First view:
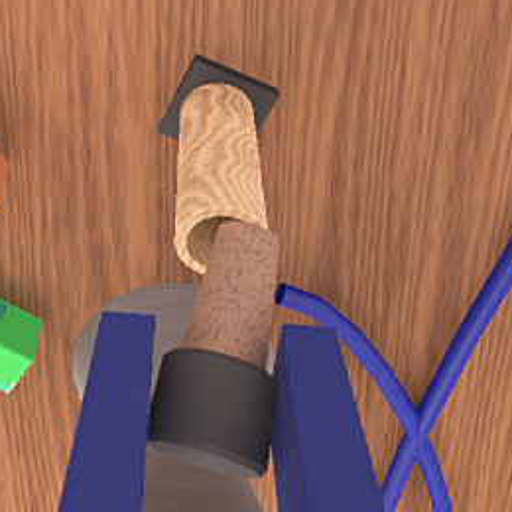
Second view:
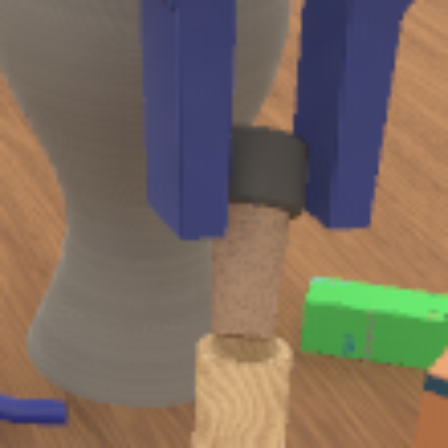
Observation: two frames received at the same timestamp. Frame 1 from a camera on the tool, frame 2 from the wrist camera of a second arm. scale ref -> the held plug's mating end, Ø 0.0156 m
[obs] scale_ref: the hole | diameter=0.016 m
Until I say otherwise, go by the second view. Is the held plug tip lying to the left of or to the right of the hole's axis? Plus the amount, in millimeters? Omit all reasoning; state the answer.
left, 0.6 mm
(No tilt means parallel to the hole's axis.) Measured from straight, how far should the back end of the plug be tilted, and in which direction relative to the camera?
27°, toward the camera
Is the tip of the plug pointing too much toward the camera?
Yes
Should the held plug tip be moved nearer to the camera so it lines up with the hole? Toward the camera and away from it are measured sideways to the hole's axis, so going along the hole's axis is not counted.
no
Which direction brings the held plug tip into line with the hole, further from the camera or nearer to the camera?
further
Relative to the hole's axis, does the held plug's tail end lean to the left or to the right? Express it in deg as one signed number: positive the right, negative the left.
2
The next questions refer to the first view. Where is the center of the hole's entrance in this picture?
(221, 243)
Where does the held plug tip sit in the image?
(248, 235)
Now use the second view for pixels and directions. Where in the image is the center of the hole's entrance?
(244, 347)
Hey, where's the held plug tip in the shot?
(242, 336)
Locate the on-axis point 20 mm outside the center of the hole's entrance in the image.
(248, 259)
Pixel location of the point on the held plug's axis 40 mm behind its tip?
(257, 142)
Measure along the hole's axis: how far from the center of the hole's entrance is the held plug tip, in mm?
6.9 mm
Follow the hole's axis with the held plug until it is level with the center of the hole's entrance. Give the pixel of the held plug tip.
(240, 366)
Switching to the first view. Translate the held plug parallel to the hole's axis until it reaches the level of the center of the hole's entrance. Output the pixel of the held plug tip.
(246, 212)
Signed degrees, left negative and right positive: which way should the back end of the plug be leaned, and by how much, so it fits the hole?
+15°
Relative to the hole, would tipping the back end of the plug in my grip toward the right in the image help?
Yes
